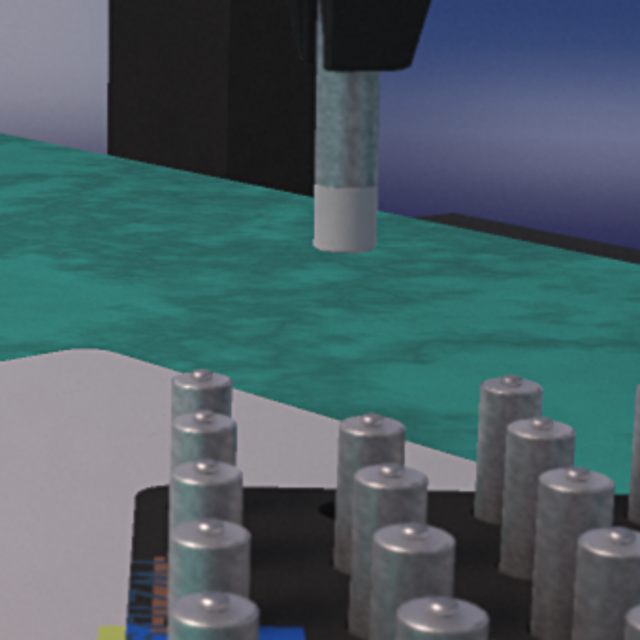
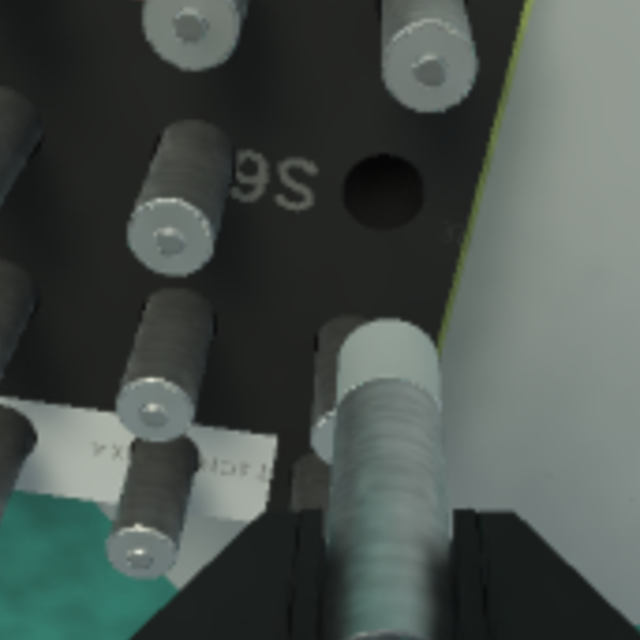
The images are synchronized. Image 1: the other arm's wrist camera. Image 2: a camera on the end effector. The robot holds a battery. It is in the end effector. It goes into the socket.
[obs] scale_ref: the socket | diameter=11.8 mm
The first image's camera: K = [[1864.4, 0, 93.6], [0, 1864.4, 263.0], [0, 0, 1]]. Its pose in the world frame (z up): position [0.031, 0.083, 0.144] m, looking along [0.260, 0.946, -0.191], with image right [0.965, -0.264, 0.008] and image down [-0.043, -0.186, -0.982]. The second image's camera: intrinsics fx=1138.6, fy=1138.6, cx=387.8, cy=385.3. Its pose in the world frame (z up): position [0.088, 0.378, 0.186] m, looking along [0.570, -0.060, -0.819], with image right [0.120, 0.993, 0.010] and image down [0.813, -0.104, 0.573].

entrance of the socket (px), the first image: (351, 511)
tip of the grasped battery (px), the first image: (344, 247)
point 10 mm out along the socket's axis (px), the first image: (353, 455)
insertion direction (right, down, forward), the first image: [-0.01, 0.98, 0.19]
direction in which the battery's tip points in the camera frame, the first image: [0.01, 0.98, 0.20]
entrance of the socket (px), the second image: (383, 192)
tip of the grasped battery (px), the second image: (388, 360)
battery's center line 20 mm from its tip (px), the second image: (388, 479)
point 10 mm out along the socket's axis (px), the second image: (384, 225)
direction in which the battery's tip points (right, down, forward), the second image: [0.00, -0.56, 0.83]
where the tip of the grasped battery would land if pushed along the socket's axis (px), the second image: (384, 174)
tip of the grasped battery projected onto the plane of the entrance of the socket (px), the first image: (335, 511)

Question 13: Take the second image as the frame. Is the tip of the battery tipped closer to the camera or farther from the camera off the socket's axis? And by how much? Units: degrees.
1° farther

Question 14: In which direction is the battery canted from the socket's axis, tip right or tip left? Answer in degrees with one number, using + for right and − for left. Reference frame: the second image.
1

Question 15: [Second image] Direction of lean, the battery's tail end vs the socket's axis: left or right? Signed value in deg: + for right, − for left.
-1

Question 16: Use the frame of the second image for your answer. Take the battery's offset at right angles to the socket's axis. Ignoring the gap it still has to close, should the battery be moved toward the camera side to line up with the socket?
No

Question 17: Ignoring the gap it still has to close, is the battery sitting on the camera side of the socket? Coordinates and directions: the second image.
Yes
